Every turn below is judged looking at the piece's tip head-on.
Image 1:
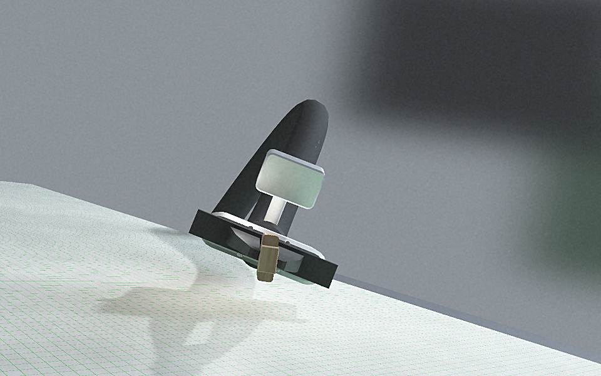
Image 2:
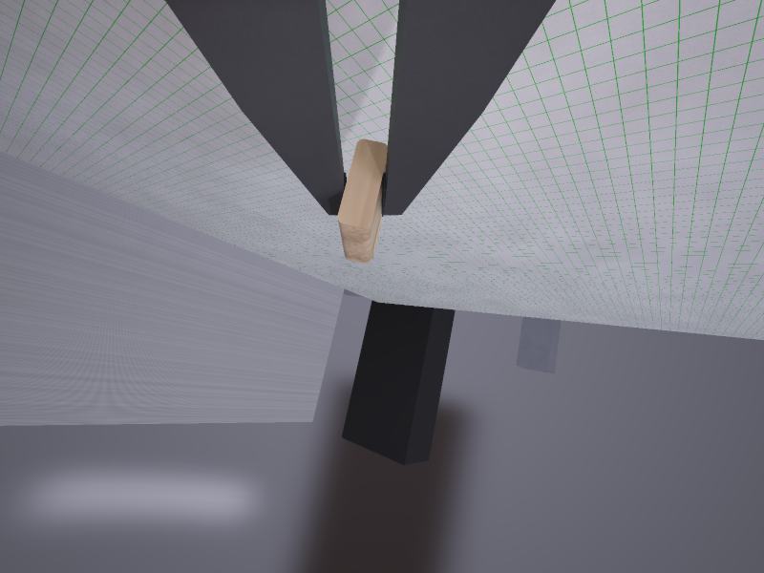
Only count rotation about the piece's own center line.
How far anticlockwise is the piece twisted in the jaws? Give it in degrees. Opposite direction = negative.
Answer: 13

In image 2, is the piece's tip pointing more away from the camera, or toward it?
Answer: away
